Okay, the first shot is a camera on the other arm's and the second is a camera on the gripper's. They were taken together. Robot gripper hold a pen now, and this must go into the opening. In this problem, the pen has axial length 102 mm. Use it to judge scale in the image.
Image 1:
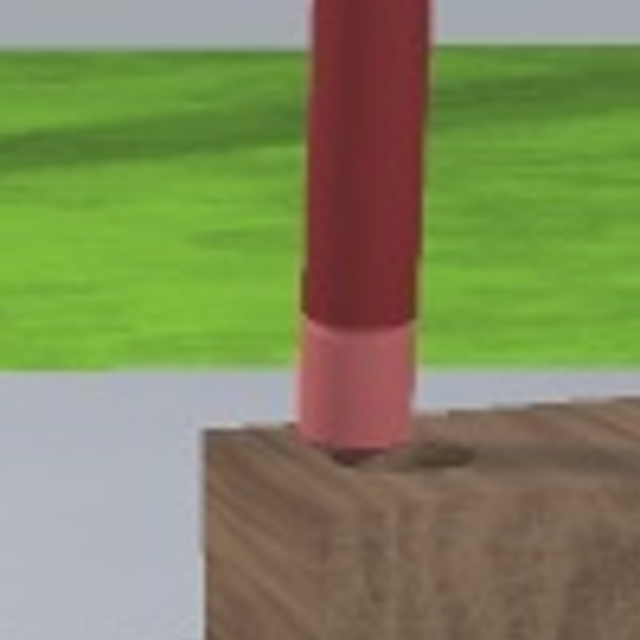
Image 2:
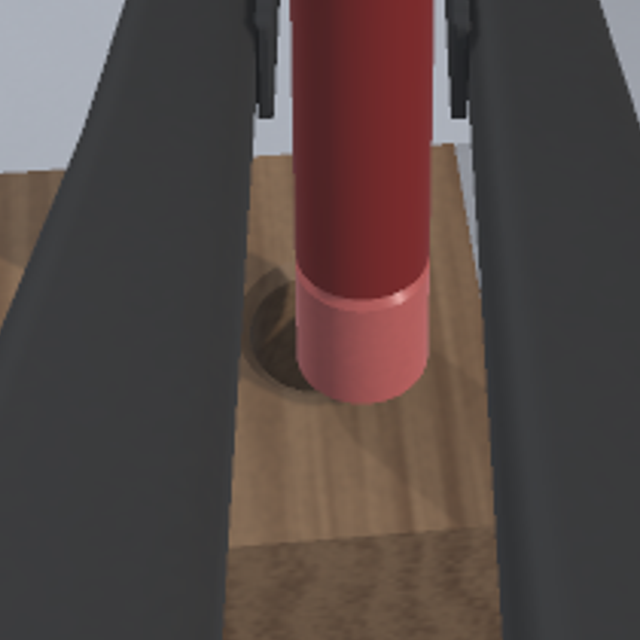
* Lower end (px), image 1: (354, 441)
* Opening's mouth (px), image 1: (404, 456)
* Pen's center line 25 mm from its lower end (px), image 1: (367, 118)
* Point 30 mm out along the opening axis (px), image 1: (397, 52)
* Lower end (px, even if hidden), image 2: (362, 363)
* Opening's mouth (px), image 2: (316, 325)
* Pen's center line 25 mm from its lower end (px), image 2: (362, 70)
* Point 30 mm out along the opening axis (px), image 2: (323, 24)
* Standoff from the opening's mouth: 1 mm
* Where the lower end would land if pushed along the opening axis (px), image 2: (362, 369)
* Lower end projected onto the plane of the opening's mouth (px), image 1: (354, 450)
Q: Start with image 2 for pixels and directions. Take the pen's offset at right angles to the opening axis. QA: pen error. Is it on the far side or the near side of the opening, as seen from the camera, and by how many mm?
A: Near side, 3 mm
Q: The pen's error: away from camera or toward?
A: Toward the camera.
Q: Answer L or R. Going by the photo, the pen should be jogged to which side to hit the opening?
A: L
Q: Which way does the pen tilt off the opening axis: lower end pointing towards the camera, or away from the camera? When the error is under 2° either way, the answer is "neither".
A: Towards
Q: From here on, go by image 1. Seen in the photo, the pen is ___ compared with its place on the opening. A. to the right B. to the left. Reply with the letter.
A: B
